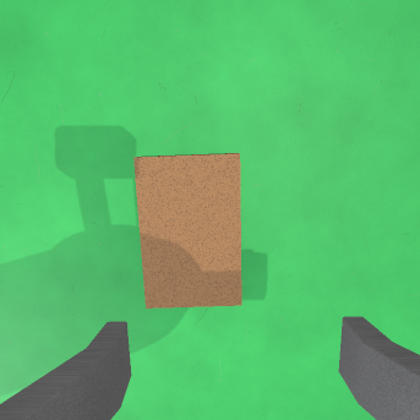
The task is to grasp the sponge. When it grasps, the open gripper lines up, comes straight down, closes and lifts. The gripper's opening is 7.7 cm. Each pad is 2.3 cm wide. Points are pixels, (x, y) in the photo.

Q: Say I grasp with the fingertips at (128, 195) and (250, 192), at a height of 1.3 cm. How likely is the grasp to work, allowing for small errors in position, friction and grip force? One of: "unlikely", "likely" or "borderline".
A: likely
